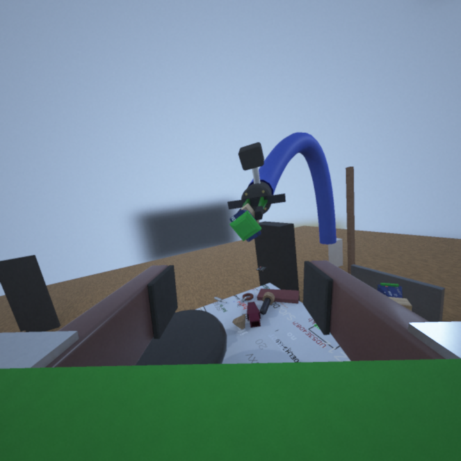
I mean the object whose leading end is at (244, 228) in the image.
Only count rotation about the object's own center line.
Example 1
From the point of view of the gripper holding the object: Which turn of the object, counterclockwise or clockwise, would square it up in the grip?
counterclockwise
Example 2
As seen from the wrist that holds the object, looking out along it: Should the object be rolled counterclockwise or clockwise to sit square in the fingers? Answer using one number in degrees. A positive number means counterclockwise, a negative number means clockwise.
30
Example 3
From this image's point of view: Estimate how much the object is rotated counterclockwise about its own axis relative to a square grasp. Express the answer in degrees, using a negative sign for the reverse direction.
30
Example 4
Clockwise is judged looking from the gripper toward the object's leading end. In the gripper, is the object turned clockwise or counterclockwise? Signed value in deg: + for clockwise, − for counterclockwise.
30
